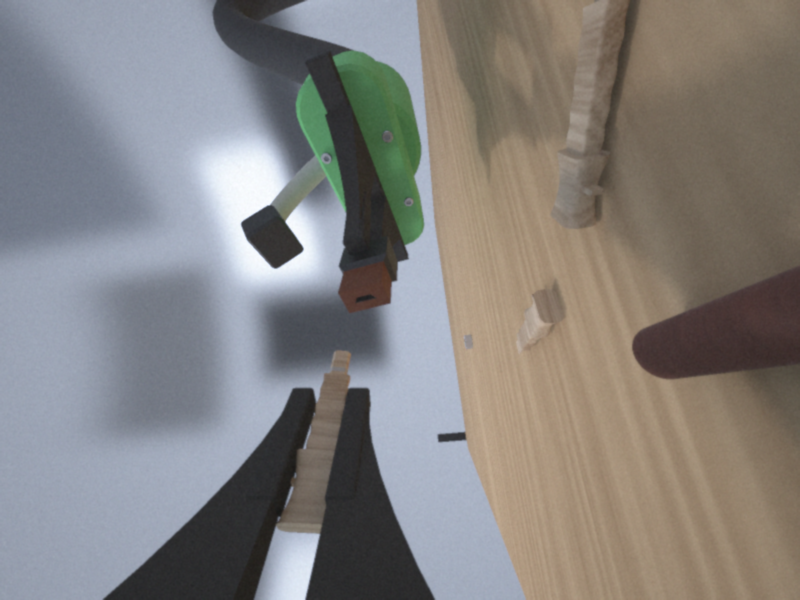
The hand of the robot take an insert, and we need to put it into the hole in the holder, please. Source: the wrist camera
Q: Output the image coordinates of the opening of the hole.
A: (364, 298)
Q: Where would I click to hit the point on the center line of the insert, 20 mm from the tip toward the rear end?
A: (331, 406)
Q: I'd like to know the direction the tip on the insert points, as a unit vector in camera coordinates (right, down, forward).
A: [0.01, -0.63, 0.78]
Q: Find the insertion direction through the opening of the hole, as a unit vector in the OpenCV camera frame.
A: [0.01, -0.64, 0.77]
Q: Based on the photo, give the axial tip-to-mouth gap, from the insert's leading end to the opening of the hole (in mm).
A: 6.1
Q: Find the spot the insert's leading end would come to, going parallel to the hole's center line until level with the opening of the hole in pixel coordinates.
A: (345, 338)
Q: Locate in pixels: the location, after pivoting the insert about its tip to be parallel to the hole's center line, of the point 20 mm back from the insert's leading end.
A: (331, 406)
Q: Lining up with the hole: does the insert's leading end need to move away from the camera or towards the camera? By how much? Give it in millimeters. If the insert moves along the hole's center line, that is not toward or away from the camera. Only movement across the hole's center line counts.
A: 19.6 mm towards
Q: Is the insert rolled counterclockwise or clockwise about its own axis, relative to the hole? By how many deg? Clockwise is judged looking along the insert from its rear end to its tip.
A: 25 degrees clockwise
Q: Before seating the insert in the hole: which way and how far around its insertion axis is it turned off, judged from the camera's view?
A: clockwise 25°
